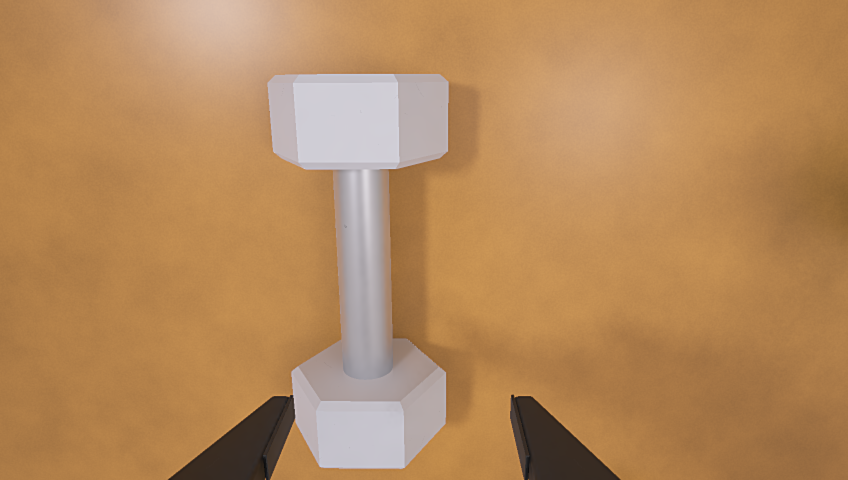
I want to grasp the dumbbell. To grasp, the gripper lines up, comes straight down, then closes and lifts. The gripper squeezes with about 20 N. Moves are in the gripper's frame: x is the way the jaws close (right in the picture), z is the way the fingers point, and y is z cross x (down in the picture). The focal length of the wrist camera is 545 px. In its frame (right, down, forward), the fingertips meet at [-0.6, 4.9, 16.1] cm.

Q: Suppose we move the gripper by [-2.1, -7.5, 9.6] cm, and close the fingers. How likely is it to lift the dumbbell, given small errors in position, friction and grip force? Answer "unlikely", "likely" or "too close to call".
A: unlikely

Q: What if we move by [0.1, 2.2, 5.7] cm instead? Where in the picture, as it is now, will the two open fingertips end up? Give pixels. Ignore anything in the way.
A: [336, 372] and [492, 372]

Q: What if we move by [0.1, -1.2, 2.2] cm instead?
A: [310, 336] and [505, 335]
